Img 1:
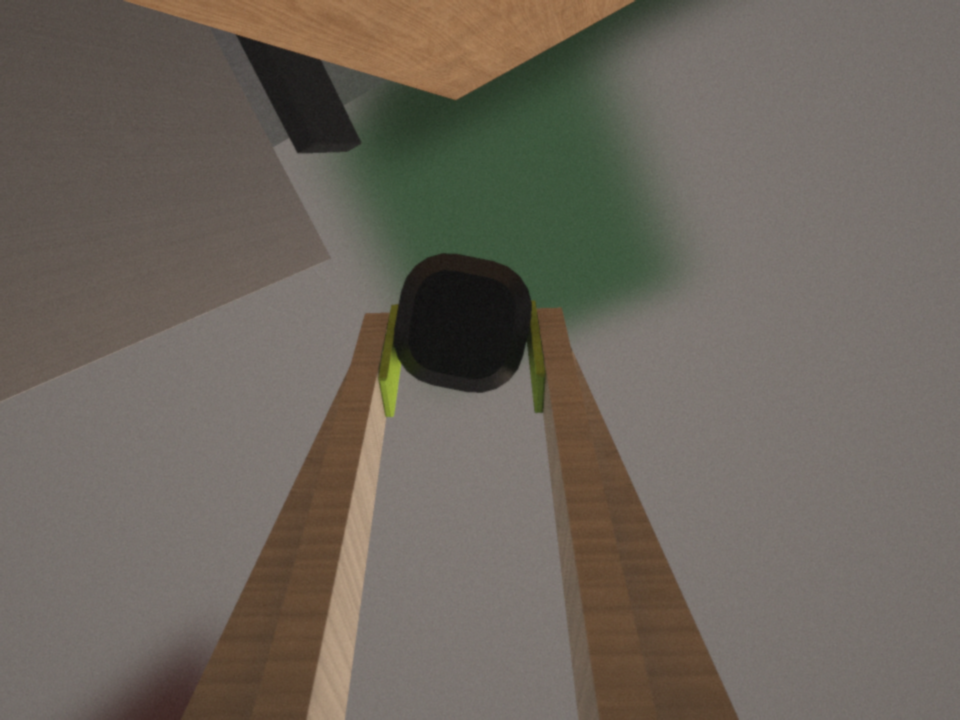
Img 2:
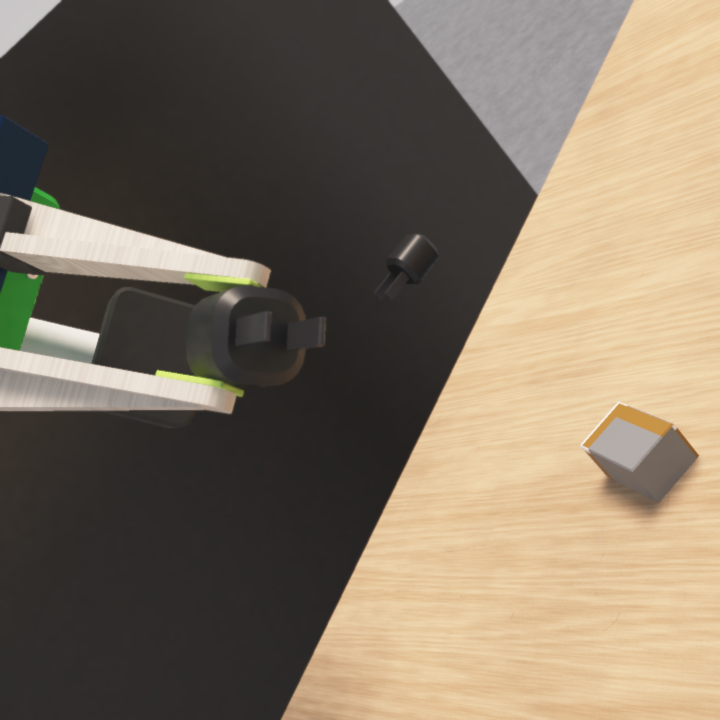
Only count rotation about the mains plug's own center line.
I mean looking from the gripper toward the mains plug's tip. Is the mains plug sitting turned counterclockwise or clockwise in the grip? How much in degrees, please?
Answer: clockwise, 13°
